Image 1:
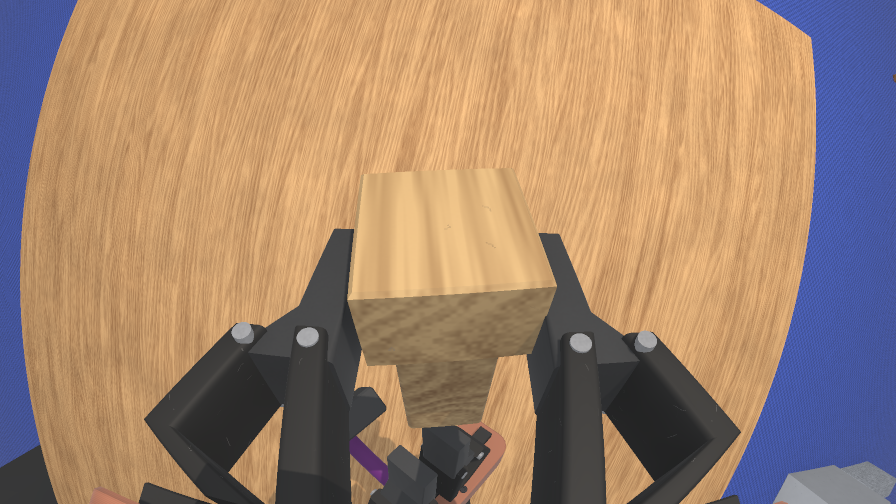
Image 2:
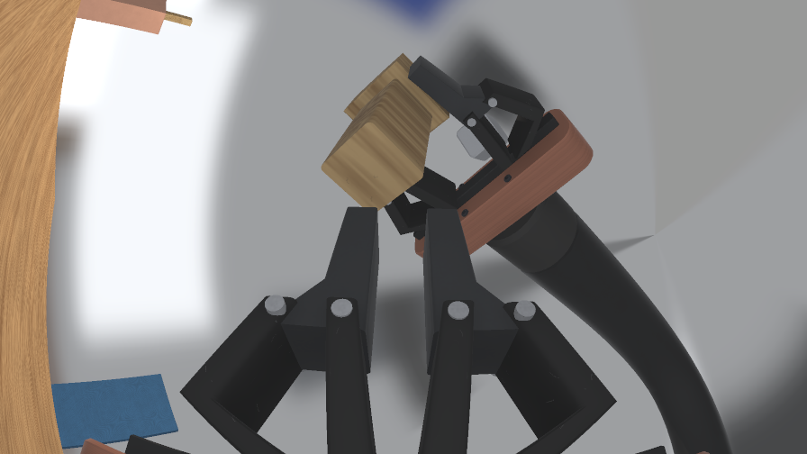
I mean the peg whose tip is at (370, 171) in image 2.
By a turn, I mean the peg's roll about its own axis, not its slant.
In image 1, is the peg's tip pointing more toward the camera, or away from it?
away

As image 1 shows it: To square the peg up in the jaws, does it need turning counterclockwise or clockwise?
clockwise

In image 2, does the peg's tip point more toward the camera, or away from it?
toward

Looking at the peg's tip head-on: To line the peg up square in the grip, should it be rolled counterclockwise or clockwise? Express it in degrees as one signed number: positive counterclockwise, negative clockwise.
6.2

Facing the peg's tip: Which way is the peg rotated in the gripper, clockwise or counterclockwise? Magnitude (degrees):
clockwise, 6.2°
